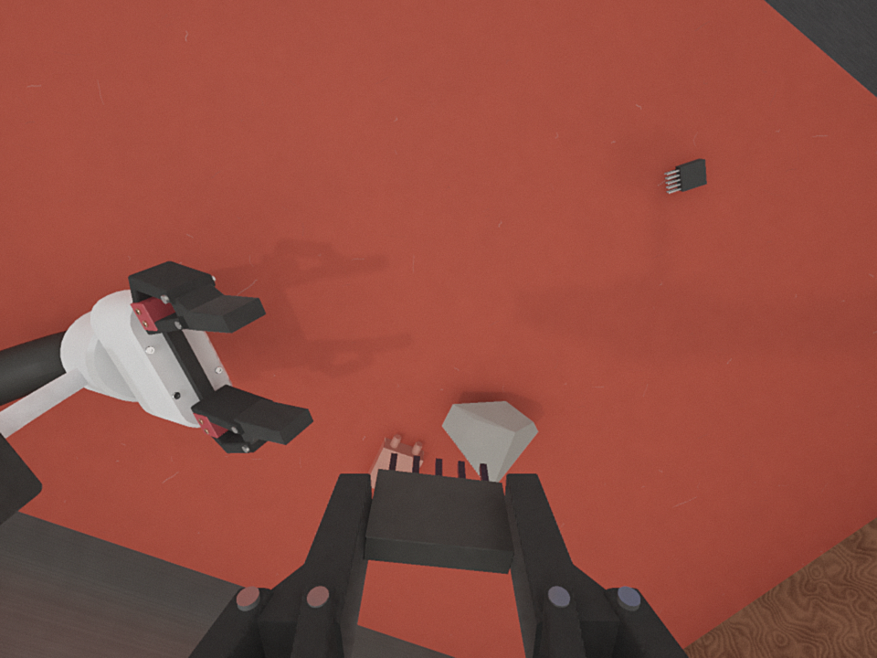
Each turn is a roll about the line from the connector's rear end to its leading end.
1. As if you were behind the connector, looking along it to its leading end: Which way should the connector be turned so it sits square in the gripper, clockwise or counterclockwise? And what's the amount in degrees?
Counterclockwise, 8 degrees
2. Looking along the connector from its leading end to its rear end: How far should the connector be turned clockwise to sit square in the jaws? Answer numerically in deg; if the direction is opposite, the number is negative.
+8
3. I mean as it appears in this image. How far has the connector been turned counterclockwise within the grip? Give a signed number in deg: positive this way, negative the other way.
-8
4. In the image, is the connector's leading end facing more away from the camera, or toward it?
Away
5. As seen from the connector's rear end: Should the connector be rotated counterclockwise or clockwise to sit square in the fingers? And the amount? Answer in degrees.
Counterclockwise, 8 degrees
